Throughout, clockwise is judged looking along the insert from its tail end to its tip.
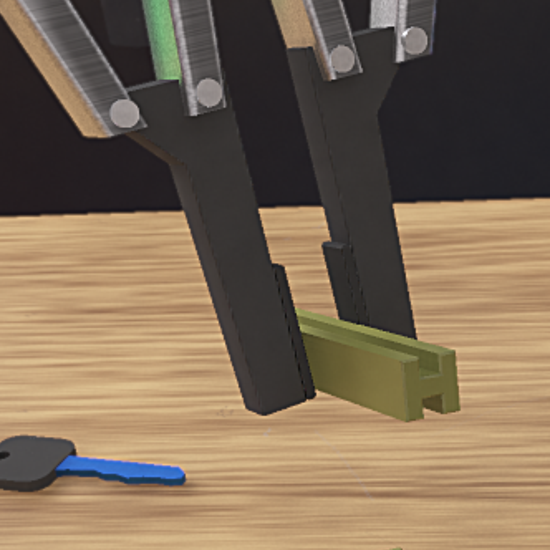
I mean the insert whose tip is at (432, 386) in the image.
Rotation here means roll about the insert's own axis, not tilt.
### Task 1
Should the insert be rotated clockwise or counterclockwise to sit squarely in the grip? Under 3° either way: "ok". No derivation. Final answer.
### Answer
clockwise
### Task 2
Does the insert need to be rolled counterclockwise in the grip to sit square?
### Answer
no
